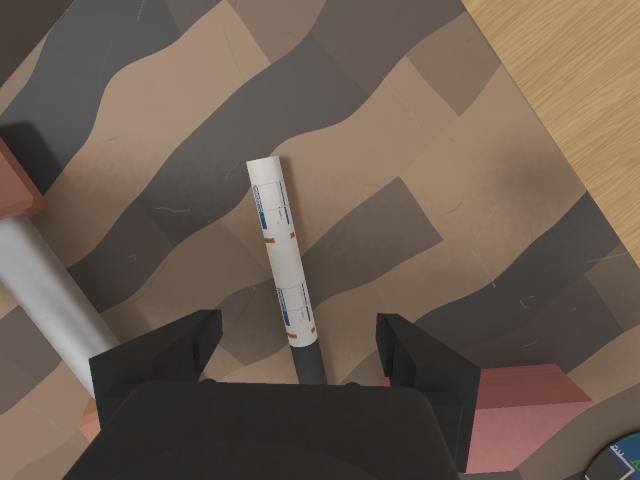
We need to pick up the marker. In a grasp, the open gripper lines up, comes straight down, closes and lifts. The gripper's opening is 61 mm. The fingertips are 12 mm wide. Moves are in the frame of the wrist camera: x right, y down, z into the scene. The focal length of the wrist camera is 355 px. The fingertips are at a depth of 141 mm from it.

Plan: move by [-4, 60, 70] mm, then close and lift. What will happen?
It's held firmly, and lifts cleanly.

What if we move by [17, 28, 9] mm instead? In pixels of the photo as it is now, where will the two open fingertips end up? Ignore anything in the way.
[268, 381] and [412, 385]

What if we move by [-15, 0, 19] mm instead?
[200, 312] and [335, 315]

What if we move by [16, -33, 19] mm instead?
[269, 239] and [405, 242]

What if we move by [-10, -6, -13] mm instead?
[185, 313] and [354, 317]

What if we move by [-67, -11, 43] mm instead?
[116, 281] and [233, 283]

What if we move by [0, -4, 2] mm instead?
[224, 311] and [375, 314]

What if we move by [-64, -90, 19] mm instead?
[92, 113] and [227, 115]
